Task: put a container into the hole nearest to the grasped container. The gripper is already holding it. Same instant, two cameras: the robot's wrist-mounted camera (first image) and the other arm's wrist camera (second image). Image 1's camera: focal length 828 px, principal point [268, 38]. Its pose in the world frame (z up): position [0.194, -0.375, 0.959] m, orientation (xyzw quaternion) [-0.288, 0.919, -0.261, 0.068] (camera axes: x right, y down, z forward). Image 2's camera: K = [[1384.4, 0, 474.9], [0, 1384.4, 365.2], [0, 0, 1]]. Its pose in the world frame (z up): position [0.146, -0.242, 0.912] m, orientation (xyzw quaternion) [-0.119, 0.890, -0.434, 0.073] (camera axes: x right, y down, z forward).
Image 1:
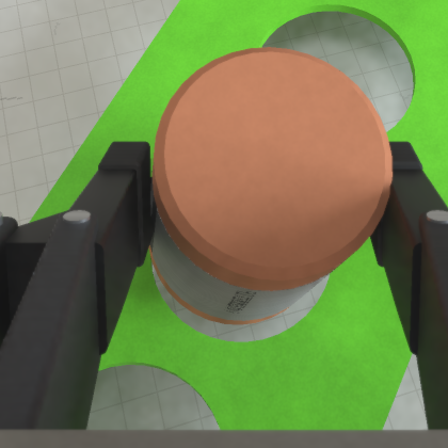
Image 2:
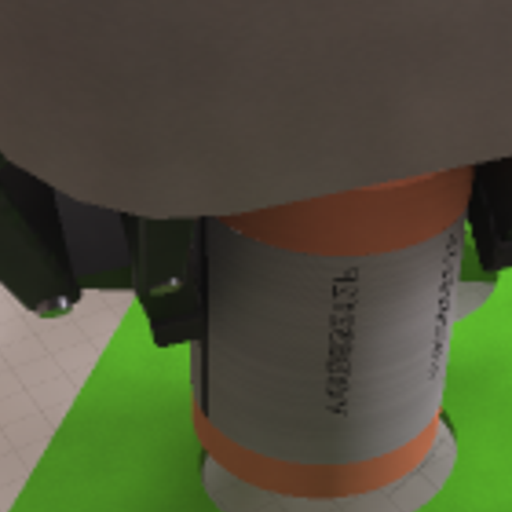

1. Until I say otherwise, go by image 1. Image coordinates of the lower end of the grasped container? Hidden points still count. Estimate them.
[236, 233]
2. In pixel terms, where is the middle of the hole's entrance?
[241, 246]
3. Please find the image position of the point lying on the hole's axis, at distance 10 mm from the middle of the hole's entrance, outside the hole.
[241, 235]
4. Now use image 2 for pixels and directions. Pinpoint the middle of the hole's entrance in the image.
[328, 449]
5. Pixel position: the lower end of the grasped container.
[316, 416]
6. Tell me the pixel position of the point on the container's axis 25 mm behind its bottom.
[322, 318]
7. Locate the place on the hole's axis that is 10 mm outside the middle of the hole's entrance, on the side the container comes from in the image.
[324, 410]
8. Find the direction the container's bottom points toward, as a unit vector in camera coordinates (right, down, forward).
[-0.12, 0.75, 0.65]
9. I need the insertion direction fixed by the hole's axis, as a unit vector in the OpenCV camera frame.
[0.03, 0.79, 0.61]
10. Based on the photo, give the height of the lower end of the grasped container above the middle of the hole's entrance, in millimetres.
7.9
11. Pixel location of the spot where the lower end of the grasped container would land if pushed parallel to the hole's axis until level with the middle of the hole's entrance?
[320, 447]
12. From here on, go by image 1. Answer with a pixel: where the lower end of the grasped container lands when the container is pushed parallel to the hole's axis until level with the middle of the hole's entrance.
[236, 242]
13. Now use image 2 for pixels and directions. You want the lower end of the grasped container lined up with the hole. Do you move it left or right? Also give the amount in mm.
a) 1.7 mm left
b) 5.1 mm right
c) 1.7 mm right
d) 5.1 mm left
c
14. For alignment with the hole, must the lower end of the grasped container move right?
yes
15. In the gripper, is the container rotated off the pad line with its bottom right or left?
left
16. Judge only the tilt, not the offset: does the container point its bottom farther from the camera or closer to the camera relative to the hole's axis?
farther
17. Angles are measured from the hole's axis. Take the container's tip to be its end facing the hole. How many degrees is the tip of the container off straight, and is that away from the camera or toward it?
4°, away from the camera
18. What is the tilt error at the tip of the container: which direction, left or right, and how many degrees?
Left, 8°
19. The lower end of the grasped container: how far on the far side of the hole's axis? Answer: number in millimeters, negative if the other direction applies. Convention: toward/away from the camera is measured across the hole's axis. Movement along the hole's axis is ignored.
+0.9
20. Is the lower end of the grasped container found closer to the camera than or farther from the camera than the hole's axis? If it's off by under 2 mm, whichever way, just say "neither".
neither
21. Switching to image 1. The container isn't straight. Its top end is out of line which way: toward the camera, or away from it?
toward
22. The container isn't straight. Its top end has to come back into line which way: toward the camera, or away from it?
away
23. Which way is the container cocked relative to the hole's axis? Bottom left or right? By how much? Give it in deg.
7° left
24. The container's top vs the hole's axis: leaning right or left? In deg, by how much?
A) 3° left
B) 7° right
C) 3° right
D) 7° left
B
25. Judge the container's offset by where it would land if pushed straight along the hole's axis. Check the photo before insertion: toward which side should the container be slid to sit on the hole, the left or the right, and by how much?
The right, 1.5 mm
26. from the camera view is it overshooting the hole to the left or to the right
to the left
